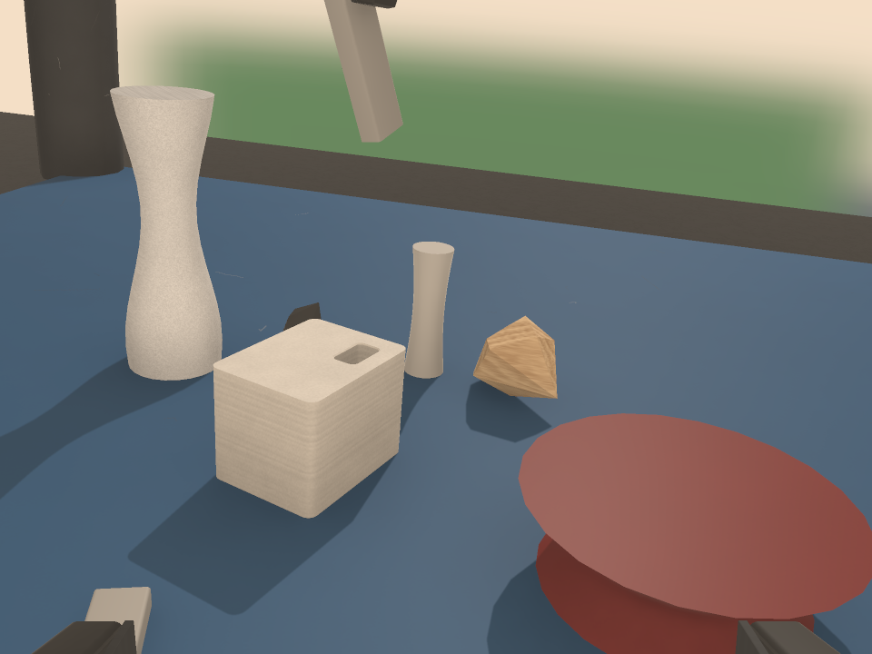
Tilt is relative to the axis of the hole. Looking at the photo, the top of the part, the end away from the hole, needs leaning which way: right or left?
right

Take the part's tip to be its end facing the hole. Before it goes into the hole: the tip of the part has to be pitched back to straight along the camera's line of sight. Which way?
Toward the lens

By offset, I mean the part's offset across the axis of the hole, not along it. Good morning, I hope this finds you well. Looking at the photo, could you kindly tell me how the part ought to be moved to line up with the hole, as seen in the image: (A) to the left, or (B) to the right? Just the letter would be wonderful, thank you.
A

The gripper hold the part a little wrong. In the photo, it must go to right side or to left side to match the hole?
Left side

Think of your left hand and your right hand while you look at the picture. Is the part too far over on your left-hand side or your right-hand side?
It's too far over on the right-hand side.

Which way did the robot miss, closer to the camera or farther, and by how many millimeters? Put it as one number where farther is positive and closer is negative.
-3 mm

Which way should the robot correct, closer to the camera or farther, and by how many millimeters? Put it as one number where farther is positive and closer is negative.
+3 mm

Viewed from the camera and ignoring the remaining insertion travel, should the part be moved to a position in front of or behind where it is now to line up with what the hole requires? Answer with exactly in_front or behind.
behind
